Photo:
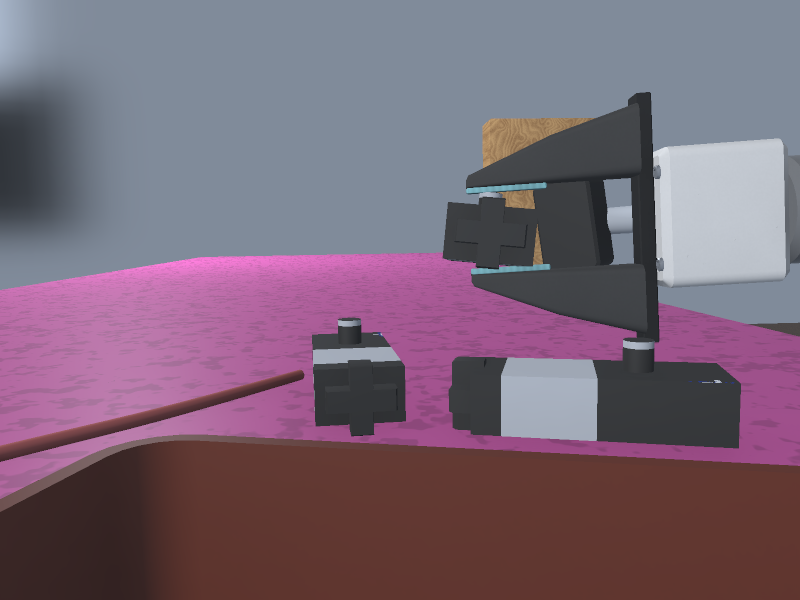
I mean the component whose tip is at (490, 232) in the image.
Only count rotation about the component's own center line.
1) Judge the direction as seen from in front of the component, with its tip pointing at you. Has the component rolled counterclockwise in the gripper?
No

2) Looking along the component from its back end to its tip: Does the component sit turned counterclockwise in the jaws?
Yes

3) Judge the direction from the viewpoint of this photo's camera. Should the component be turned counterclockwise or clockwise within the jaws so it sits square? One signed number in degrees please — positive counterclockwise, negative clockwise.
9
